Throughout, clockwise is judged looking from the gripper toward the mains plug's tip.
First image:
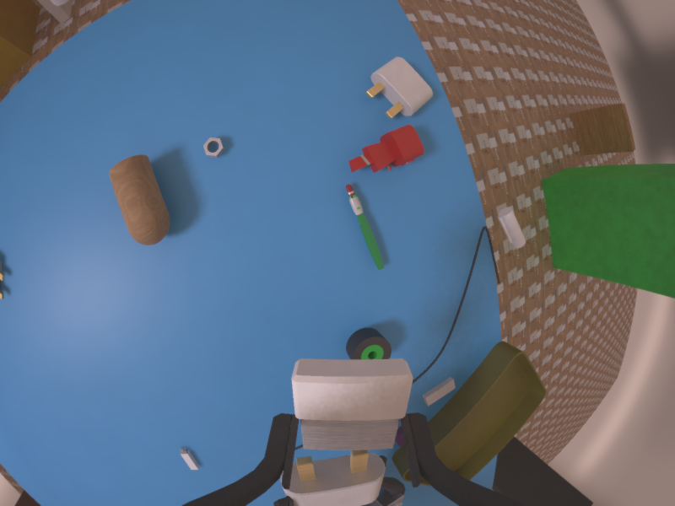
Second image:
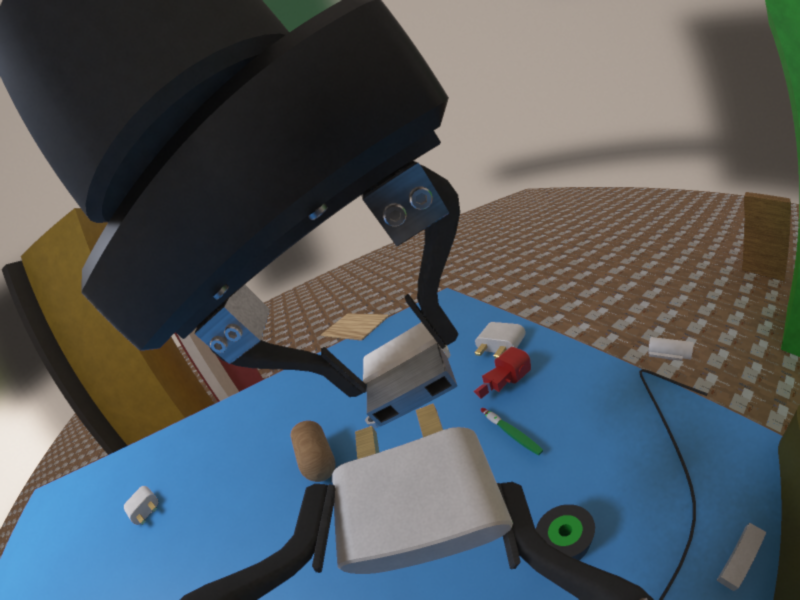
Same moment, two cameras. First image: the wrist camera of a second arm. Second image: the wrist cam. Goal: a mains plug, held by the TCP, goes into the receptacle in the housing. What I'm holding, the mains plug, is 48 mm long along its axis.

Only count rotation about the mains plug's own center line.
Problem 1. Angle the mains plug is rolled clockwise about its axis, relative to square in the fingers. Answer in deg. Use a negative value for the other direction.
-21
